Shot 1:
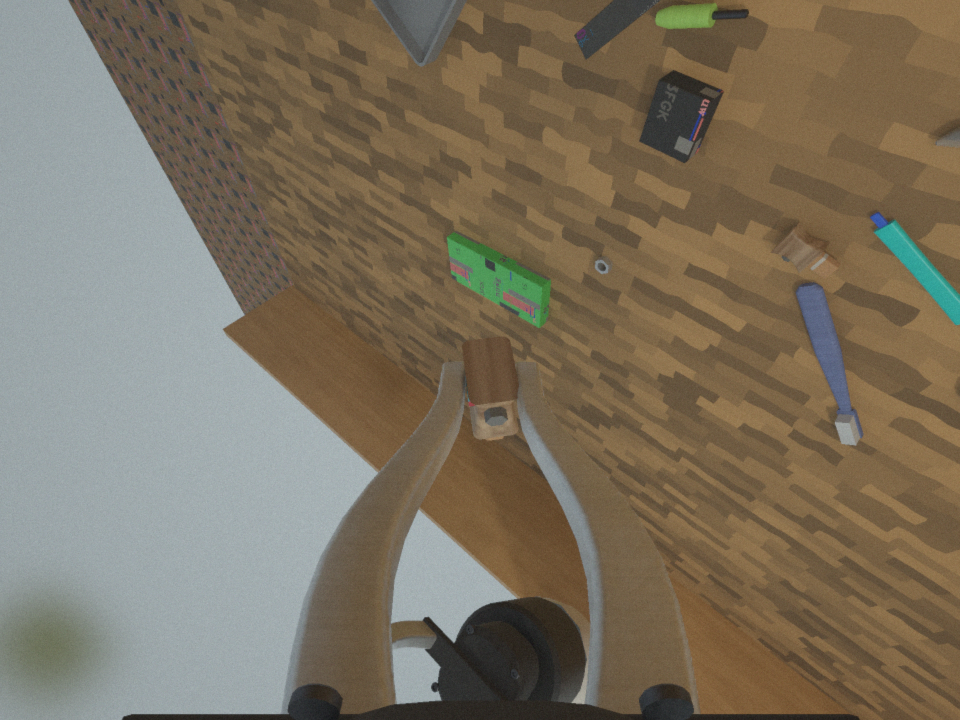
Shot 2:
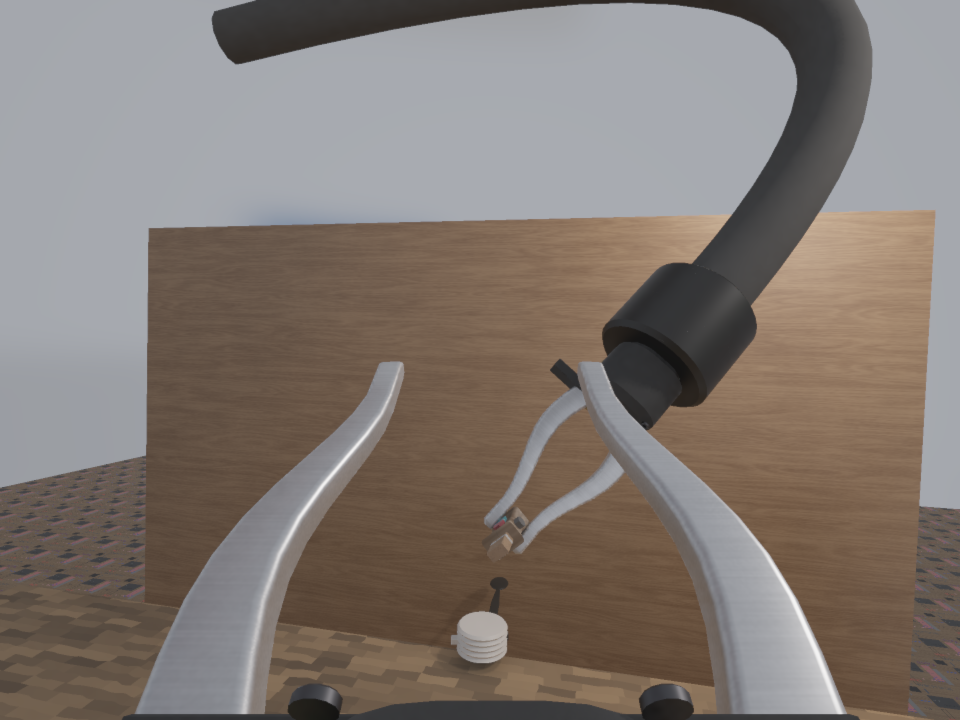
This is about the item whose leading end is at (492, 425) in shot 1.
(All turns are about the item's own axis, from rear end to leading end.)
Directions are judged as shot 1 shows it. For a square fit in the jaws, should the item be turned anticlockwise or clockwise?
clockwise
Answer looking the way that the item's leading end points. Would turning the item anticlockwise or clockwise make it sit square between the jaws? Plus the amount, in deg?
8 degrees clockwise
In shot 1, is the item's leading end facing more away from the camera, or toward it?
away
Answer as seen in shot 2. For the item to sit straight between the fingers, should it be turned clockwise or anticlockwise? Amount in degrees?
8 degrees anticlockwise
